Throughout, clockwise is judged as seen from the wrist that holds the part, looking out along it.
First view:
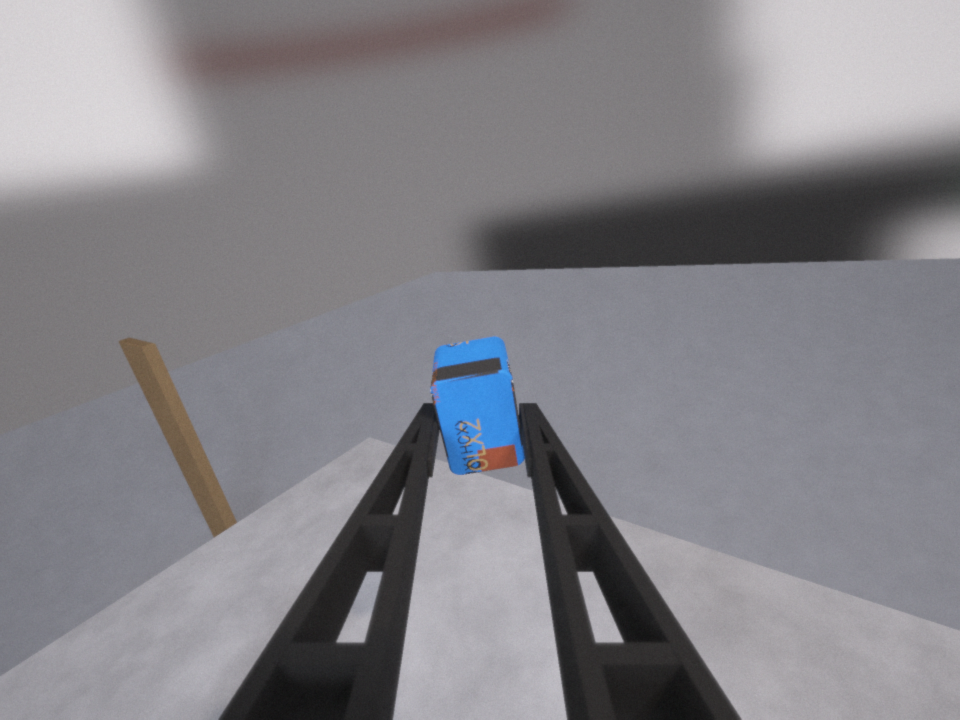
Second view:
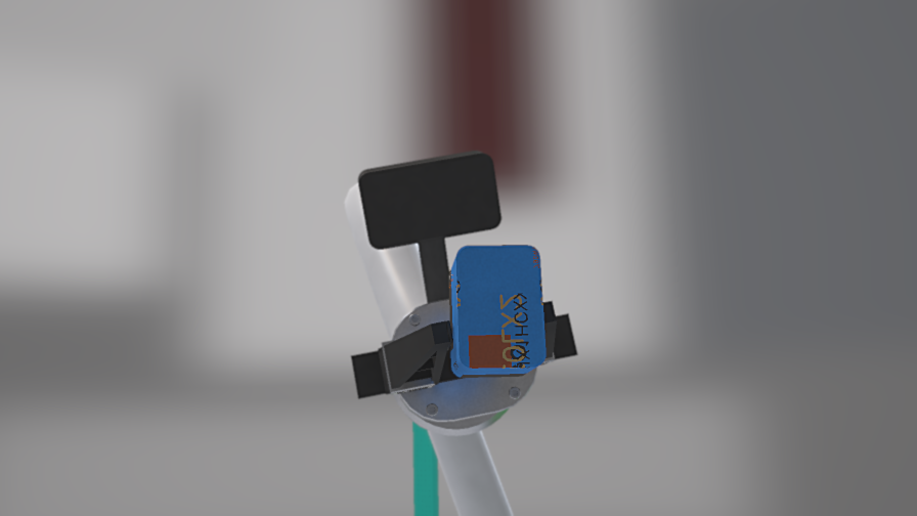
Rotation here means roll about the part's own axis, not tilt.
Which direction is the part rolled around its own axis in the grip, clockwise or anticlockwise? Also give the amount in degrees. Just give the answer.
Anticlockwise, 9.7 degrees
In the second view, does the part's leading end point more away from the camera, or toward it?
Toward
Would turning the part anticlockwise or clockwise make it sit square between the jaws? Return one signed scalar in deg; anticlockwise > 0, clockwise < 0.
-9.7
